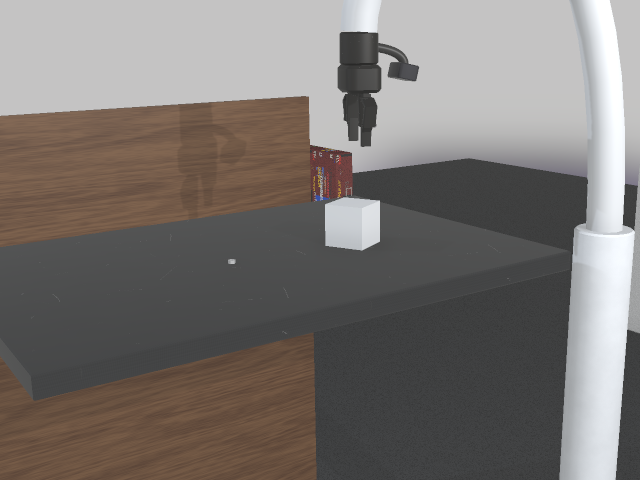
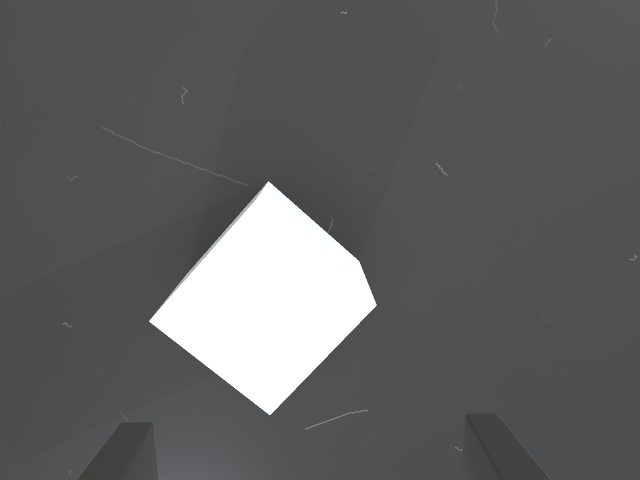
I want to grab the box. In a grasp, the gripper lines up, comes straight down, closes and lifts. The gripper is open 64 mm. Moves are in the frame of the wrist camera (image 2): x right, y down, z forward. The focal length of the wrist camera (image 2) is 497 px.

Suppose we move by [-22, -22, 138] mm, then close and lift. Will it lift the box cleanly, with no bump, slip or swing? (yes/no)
no

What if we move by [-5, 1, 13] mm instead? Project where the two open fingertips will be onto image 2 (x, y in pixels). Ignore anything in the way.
[152, 433] and [426, 426]

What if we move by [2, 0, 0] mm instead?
[166, 453] and [474, 445]

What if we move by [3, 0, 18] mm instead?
[192, 422] and [454, 415]
